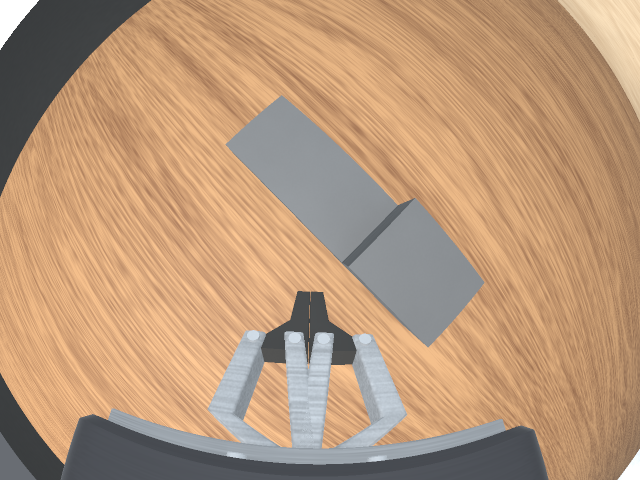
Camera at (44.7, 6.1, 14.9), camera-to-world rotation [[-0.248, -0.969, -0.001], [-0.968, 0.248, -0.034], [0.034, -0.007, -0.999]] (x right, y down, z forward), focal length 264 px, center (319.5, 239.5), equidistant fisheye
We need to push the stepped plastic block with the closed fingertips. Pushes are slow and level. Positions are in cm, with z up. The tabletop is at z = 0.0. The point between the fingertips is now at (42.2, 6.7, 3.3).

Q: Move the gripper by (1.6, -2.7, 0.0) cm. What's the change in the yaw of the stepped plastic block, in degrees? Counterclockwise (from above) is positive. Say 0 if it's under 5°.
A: 0

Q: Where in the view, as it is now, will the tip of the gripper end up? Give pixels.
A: (360, 250)
